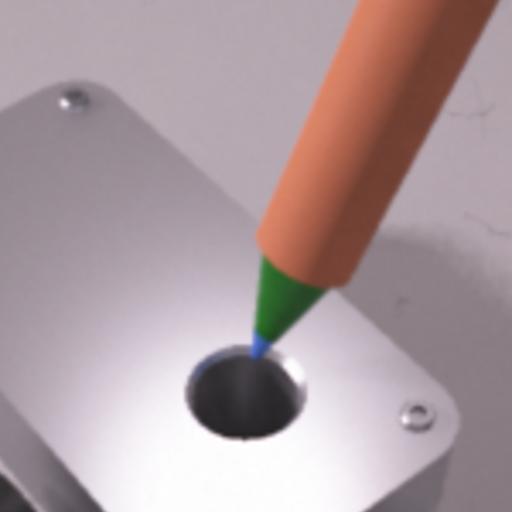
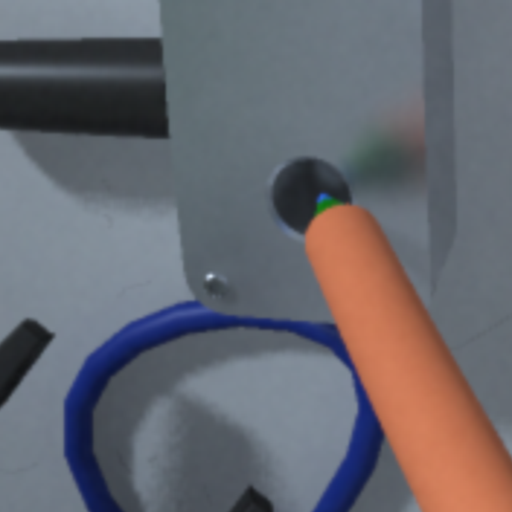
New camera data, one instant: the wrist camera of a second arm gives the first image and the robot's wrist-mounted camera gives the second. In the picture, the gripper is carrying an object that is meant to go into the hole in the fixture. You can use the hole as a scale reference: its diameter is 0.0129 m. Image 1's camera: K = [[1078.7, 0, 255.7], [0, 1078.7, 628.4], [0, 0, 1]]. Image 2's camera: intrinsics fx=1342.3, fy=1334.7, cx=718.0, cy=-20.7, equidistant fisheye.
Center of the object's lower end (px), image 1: (255, 356)
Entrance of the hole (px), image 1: (245, 392)
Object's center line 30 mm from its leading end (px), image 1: (371, 118)
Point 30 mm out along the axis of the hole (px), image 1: (240, 186)
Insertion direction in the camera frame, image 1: [0.01, 0.44, 0.90]
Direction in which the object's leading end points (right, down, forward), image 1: [-0.38, 0.59, 0.71]
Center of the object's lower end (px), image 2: (323, 197)
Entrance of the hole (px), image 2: (310, 200)
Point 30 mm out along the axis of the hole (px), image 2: (253, 285)
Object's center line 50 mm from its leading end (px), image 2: (410, 375)
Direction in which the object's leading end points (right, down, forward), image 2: [-0.45, -0.29, 0.84]
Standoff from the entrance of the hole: 2.6 mm
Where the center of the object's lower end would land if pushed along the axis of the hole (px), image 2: (327, 191)
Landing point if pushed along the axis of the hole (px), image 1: (255, 370)
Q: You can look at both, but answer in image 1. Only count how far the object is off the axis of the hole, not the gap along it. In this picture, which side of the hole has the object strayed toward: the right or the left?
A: It has strayed toward the right.
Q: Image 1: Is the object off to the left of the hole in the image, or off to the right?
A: It's off to the right.
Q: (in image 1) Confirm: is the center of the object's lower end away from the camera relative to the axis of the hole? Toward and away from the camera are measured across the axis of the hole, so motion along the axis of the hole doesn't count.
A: Yes
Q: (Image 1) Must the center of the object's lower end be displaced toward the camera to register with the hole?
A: Yes
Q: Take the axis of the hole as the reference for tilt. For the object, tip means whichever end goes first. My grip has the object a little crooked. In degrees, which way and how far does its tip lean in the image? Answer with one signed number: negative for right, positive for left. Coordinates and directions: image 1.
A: 23°
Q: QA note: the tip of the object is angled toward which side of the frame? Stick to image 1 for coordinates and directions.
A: Left
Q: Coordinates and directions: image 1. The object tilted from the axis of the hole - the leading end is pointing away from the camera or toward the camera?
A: Toward
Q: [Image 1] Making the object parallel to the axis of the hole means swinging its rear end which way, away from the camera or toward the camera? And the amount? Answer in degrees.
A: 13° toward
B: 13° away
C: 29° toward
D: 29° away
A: A
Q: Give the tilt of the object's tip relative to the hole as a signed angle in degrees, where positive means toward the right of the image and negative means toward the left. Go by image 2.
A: -26°
